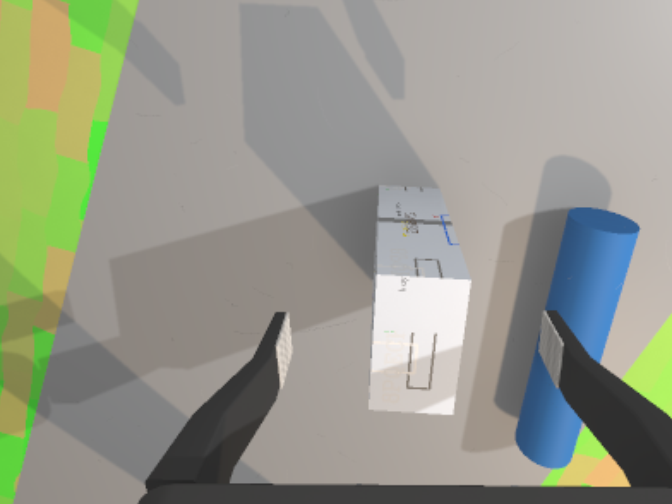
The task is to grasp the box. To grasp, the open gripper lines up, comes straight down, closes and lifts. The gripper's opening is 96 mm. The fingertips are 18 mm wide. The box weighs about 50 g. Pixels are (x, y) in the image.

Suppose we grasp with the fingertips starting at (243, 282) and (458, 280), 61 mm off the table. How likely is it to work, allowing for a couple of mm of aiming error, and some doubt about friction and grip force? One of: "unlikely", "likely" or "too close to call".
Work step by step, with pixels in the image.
Way in: clear.
The fingers overlap it by 36 mm from their tips.
Width at the pads: 41 mm
Once gripped, the pads press on it head-on.
Weight: about 50 g
Center of mass: (409, 281), 8 mm horizontally from the middle of where it's gripped
The pads can hold that.
Answer: likely
